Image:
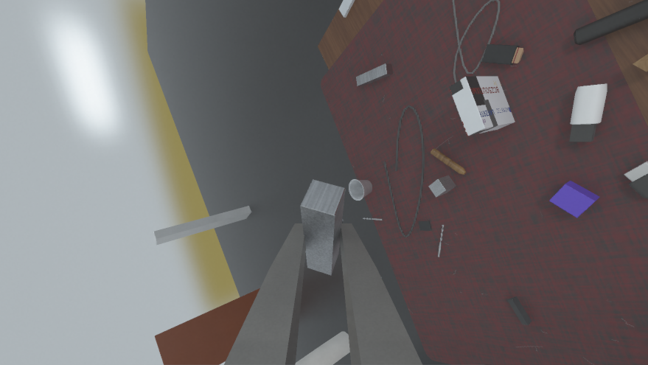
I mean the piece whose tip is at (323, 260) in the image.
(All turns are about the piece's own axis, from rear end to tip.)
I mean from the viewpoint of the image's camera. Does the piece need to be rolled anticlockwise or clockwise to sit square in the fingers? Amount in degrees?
anticlockwise, 19°

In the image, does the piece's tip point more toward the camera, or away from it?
away

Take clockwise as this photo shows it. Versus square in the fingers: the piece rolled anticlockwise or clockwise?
clockwise
